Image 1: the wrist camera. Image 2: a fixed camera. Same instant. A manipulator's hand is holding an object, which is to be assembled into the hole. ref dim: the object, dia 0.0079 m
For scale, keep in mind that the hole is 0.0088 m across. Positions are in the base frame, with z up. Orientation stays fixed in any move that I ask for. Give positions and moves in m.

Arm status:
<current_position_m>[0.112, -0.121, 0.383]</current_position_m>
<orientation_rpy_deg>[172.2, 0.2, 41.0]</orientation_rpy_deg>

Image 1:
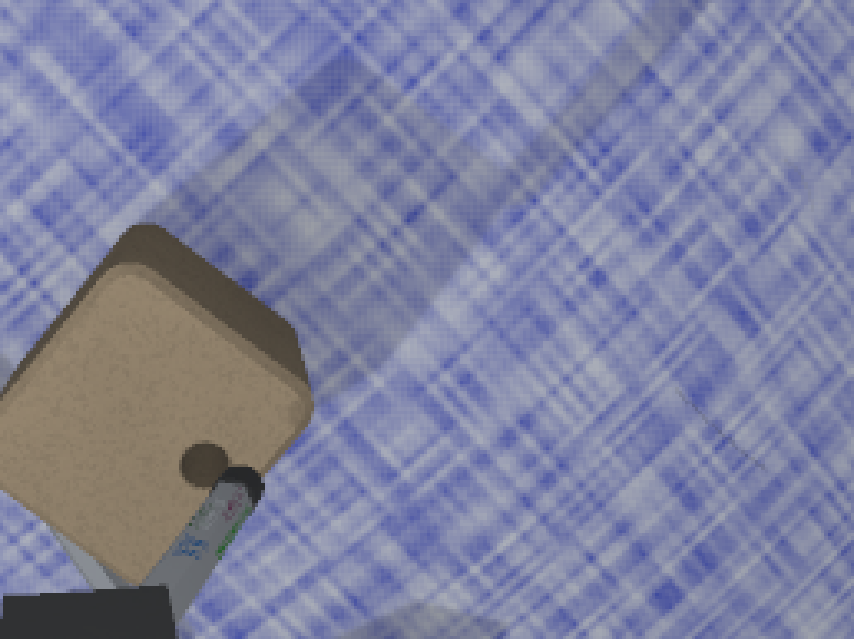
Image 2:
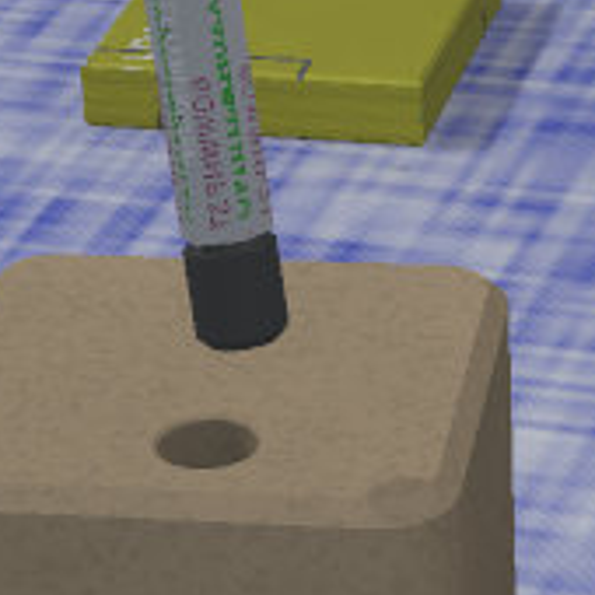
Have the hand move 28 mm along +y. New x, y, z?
[0.112, -0.093, 0.383]
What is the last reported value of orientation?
[172.2, 0.2, 41.0]
